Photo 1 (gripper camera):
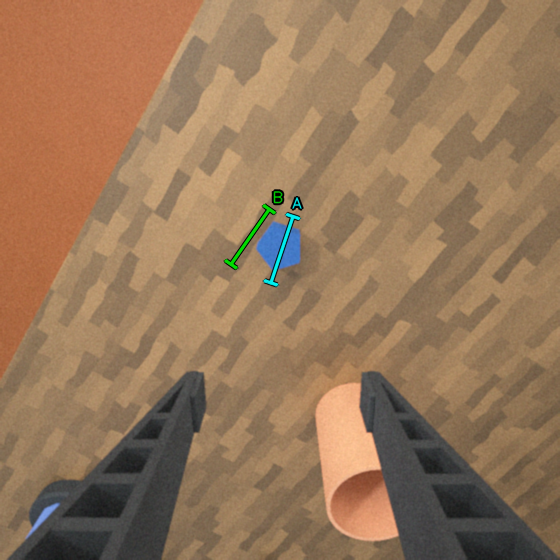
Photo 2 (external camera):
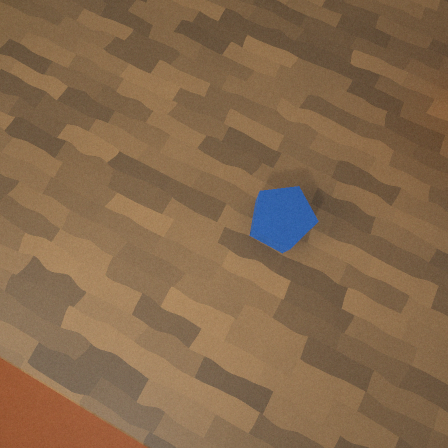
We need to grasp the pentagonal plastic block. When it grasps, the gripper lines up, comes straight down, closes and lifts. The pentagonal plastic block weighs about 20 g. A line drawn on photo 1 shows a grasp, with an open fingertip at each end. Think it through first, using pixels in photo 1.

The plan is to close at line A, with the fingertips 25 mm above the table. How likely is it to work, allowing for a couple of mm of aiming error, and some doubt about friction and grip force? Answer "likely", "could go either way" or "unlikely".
Open fingertips: (270, 282) and (293, 216)
Way in: clear.
Between the pads: nothing. They close 3 mm short of it.
Answer: unlikely
